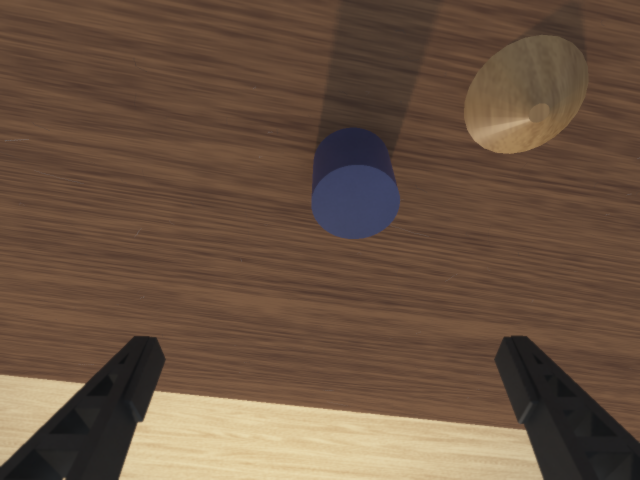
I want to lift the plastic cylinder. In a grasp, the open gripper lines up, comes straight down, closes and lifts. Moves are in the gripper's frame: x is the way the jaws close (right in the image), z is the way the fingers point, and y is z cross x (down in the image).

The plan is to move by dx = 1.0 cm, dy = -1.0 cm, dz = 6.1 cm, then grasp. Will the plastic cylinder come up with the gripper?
No.

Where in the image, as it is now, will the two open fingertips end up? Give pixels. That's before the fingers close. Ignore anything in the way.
(229, 207) and (479, 205)
